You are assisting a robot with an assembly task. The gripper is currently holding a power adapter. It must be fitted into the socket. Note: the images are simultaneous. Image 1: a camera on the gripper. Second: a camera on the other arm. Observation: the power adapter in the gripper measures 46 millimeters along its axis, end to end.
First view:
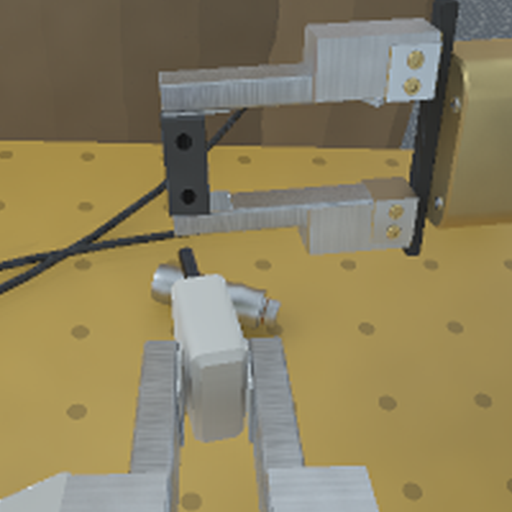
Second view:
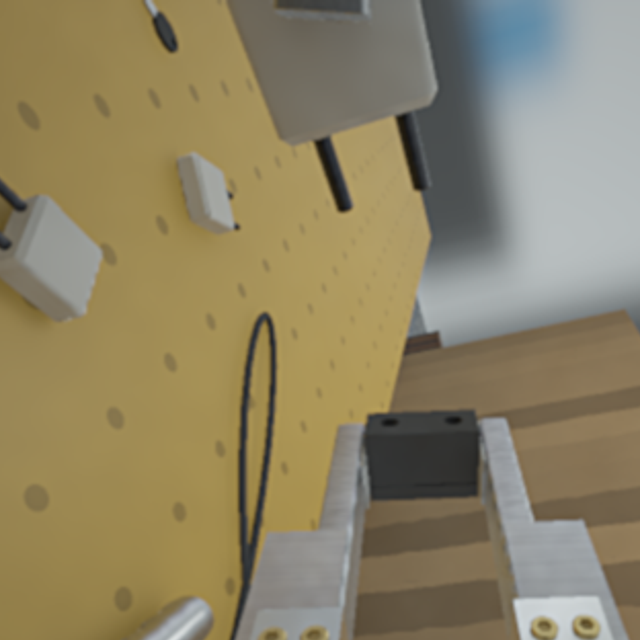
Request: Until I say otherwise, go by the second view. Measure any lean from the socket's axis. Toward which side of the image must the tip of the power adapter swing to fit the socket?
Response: Left
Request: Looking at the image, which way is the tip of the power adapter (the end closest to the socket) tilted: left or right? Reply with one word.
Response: right
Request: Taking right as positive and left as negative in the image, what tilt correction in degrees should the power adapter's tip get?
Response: -13°
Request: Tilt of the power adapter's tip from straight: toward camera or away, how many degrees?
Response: Away, 10°
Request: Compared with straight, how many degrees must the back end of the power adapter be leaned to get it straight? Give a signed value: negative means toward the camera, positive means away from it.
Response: +10°
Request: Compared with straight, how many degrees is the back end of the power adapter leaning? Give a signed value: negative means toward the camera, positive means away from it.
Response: -10°
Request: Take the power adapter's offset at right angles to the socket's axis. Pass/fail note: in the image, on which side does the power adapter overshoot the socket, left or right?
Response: Left
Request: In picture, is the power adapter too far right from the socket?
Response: No
